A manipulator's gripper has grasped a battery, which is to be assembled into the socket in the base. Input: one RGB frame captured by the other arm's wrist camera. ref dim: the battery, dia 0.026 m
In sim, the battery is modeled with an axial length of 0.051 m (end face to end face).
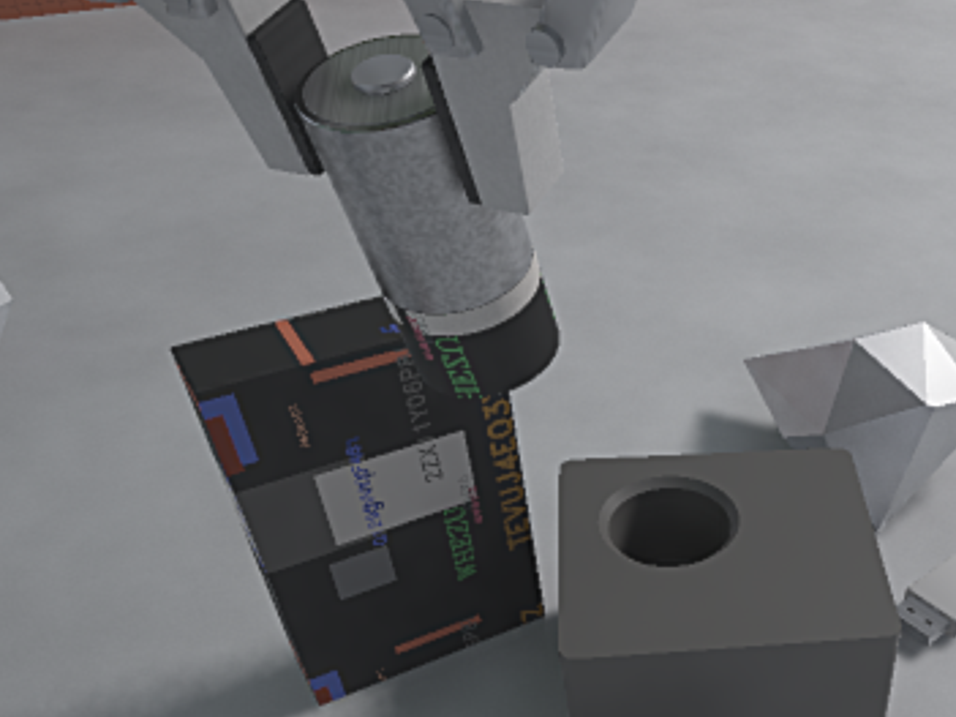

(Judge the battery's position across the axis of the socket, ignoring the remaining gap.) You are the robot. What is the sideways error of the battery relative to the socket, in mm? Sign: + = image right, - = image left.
-32 mm
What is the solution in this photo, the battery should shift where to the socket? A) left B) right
B
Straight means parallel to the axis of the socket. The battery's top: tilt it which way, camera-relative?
Away from the camera.
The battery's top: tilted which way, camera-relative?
Toward the camera.
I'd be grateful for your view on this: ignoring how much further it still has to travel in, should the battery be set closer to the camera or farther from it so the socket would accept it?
farther
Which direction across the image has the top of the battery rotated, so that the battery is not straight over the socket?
Left
